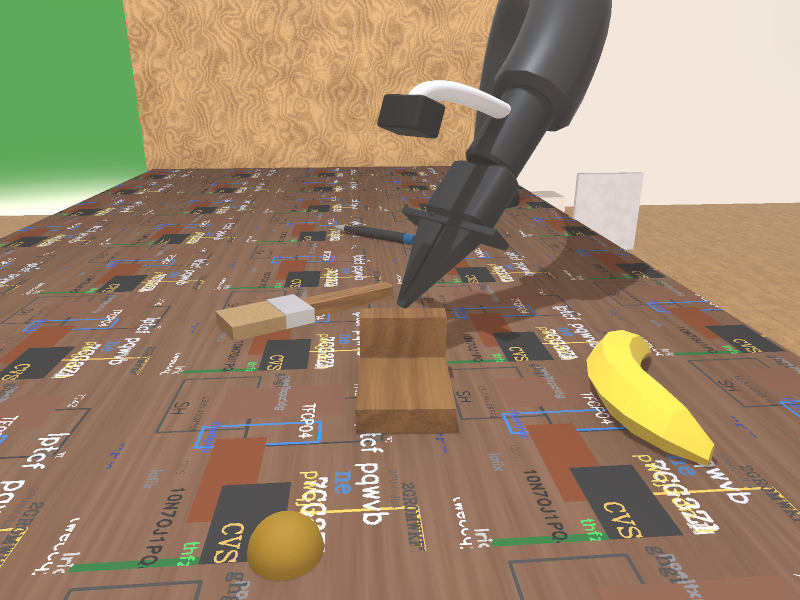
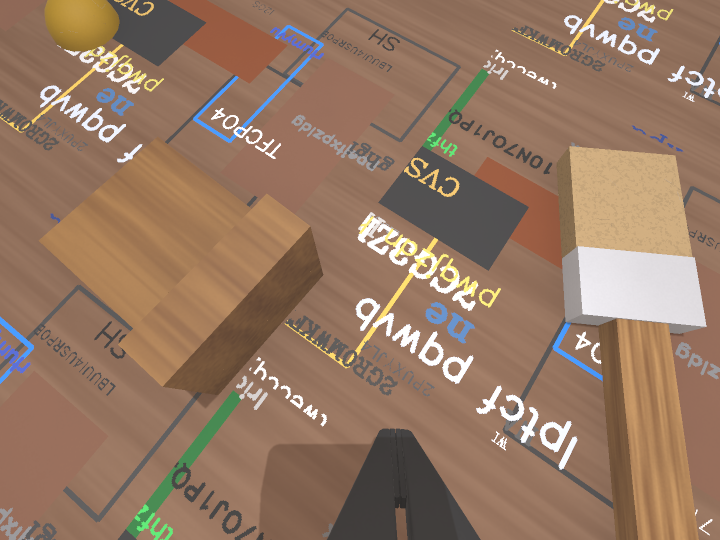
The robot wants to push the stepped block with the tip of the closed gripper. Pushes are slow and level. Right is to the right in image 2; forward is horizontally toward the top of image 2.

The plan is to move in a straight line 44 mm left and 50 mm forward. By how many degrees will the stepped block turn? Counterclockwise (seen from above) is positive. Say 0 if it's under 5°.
7

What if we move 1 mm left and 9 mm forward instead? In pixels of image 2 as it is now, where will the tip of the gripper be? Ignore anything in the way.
(391, 401)

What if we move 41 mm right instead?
(533, 433)
